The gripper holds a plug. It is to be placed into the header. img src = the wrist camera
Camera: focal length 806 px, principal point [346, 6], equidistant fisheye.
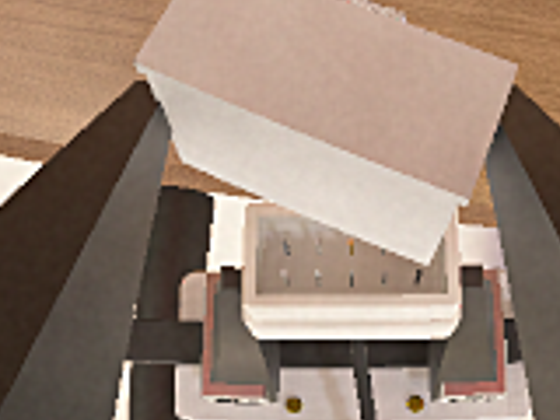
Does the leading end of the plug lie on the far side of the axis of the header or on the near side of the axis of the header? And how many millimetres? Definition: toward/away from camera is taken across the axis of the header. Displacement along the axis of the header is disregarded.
0 mm
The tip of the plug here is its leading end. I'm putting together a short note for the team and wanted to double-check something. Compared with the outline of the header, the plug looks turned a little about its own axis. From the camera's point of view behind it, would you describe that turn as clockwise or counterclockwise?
Clockwise
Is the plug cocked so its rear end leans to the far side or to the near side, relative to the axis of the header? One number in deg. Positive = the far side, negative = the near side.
0
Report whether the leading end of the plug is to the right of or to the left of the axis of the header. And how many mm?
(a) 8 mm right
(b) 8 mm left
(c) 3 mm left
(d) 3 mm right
c
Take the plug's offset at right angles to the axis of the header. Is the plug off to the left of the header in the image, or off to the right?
It's off to the left.
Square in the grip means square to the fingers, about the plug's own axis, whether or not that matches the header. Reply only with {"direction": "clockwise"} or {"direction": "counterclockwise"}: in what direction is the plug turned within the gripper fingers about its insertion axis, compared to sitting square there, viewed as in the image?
{"direction": "clockwise"}
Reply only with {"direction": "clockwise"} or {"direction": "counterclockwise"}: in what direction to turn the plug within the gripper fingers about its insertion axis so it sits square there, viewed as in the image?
{"direction": "counterclockwise"}
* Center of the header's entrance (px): [351, 254]
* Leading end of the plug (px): [325, 164]
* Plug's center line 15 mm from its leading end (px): [325, 114]
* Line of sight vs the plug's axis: 21°
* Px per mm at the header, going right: 5.7
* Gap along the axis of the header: 45 mm
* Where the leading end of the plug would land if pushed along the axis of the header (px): [335, 256]
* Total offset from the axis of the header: 3 mm
